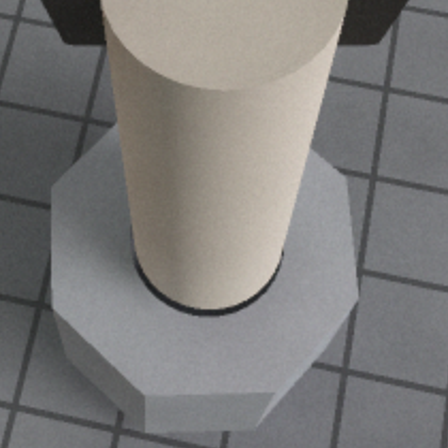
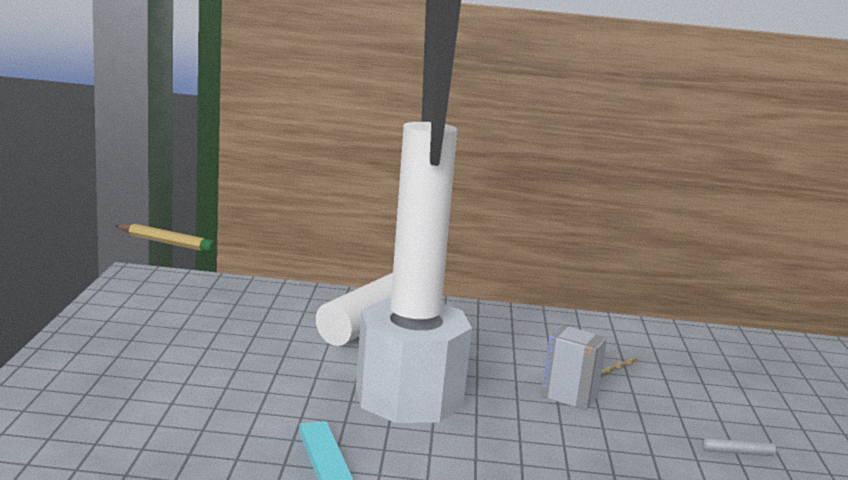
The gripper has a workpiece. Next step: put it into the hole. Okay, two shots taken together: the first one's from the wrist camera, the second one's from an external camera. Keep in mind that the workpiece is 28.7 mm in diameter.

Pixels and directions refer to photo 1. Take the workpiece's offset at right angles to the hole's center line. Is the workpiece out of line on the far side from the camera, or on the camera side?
On the camera side, 0.9 mm.
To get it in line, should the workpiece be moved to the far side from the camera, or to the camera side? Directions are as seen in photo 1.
To the far side from the camera, 0.9 mm.
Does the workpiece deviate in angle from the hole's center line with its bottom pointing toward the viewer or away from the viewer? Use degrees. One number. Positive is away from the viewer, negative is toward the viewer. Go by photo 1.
1
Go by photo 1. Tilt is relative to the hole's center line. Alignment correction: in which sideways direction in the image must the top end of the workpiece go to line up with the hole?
Right
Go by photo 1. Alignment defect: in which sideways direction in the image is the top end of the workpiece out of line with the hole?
Left
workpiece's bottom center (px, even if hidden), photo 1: (208, 237)
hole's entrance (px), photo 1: (206, 240)
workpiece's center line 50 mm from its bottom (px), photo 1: (213, 146)
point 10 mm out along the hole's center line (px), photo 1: (209, 225)
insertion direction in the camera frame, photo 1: [0.02, 0.39, 0.92]
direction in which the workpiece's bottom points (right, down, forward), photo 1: [0.05, 0.39, 0.92]
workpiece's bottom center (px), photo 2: (415, 310)
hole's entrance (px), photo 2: (416, 319)
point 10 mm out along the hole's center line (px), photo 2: (418, 303)
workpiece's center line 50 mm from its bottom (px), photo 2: (422, 226)
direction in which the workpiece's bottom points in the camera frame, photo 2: [-0.08, 0.95, 0.29]
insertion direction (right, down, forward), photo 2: [-0.09, 0.94, 0.32]
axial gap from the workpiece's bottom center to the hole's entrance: 5.3 mm
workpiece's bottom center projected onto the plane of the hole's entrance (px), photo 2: (414, 319)
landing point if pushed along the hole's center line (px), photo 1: (207, 245)
